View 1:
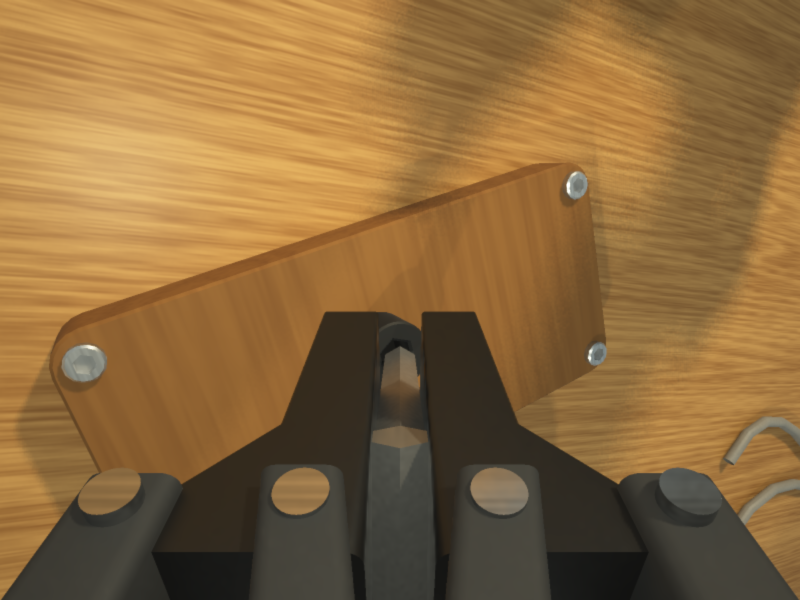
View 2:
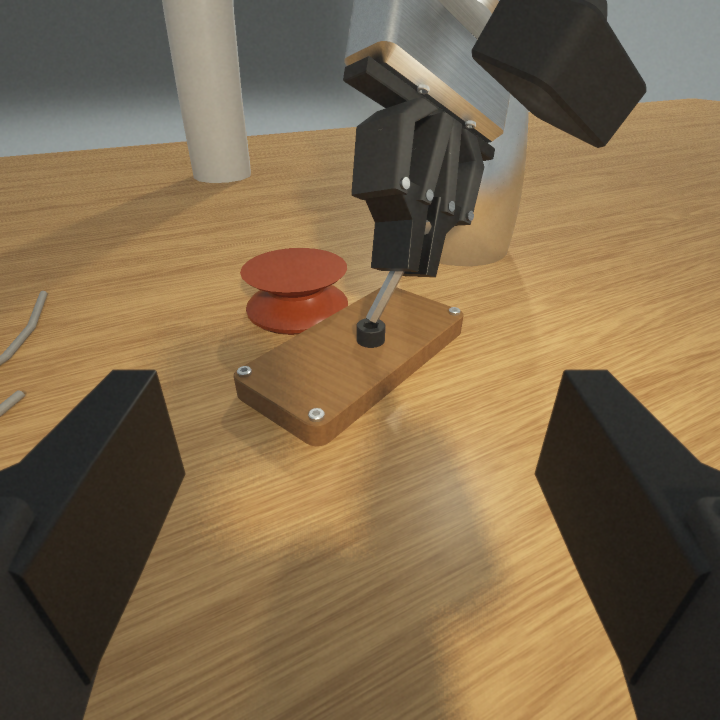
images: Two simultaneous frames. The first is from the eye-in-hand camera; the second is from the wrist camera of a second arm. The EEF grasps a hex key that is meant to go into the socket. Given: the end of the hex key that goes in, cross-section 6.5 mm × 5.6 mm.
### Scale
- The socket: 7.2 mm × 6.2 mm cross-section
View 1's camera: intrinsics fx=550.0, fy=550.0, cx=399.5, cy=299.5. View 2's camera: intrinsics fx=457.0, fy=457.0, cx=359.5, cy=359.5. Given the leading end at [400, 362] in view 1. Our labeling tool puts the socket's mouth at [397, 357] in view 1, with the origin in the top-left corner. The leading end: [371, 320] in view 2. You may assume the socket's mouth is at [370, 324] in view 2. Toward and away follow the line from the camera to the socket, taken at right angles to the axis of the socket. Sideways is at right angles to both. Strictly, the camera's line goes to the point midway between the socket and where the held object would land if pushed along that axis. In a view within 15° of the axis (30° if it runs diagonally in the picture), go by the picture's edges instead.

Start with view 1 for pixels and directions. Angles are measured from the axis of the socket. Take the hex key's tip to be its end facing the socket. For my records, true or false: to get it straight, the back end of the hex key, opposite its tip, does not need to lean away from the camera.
False
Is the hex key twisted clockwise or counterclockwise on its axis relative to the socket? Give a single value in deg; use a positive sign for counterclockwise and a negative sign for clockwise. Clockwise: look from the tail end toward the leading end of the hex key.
-16
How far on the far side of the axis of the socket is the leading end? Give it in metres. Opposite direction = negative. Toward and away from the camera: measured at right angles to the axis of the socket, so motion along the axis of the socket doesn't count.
-0.0002
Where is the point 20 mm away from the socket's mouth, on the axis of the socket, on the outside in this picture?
[451, 392]
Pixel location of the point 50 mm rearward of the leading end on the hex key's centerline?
[400, 469]
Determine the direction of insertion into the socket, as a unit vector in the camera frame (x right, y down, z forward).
[-0.45, -0.20, 0.87]
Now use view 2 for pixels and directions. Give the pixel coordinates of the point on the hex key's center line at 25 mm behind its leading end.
[395, 274]
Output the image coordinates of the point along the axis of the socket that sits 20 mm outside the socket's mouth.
[371, 287]
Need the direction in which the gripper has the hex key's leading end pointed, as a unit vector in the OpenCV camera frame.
[-0.44, 0.81, 0.38]
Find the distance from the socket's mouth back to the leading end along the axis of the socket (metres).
0.0023 m
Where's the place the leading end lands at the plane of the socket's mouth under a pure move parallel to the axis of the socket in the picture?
[371, 324]
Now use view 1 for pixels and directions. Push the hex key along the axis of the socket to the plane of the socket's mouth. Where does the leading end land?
[394, 358]
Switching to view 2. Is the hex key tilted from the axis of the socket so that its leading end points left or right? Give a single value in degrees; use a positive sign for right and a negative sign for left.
-26
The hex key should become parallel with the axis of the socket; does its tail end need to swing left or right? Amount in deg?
left, 26°
